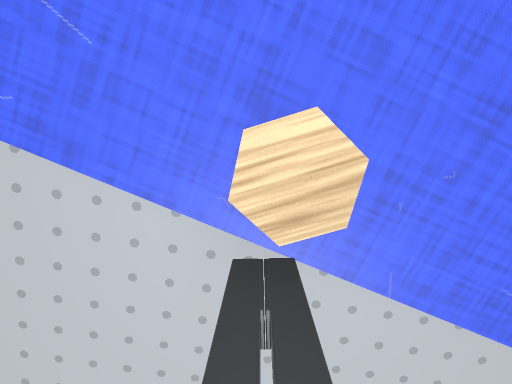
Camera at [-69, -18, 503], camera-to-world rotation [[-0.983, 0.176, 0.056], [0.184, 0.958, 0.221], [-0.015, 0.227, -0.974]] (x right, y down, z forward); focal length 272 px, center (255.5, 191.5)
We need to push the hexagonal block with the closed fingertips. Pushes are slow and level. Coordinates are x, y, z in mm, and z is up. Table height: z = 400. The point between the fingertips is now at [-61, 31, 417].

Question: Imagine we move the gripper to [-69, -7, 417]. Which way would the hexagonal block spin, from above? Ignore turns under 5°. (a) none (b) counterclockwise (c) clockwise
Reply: c
